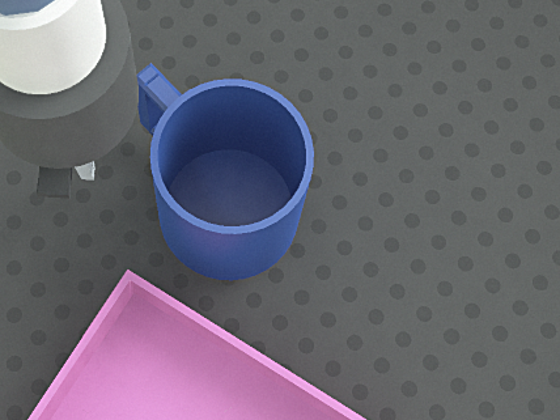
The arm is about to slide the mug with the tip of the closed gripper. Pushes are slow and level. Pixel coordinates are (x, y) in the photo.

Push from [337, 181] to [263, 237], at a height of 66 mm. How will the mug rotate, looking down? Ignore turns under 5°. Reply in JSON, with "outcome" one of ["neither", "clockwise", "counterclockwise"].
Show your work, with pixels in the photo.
In the photo, it goes mostly left.
The center of mass is at [221, 180]. Projected to the push's height, it's at [222, 166].
The push's line passes below the center of mass.
Pushing left, below the center of mass, turns it clockwise.
Answer: {"outcome": "clockwise"}
